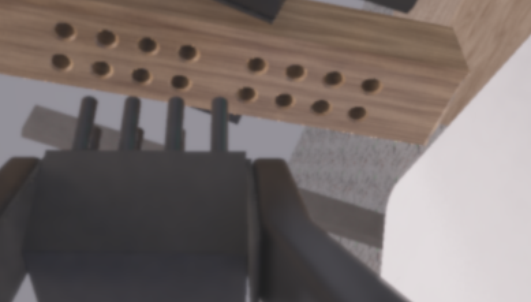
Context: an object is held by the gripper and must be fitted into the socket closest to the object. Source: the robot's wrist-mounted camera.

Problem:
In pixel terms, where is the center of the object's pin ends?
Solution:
x=155, y=117
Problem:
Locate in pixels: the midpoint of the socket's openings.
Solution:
x=123, y=58
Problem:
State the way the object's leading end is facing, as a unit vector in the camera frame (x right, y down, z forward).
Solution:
[0.01, -0.67, 0.74]
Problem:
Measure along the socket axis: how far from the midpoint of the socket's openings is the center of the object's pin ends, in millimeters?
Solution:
12.0 mm
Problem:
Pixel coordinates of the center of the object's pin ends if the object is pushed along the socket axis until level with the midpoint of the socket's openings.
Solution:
x=160, y=75
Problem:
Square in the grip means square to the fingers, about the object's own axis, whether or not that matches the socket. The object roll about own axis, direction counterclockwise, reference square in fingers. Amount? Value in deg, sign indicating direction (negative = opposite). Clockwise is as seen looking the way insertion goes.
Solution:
0
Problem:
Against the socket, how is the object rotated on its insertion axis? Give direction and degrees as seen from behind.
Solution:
Anticlockwise 13°
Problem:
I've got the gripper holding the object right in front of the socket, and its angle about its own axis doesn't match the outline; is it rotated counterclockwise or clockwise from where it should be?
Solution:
It's rotated 13° counterclockwise from where it should be.
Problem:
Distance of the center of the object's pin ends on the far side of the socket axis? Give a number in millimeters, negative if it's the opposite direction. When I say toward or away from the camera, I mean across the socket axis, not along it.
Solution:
3.1
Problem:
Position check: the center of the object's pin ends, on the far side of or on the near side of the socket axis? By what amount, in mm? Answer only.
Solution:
far side, 3.1 mm
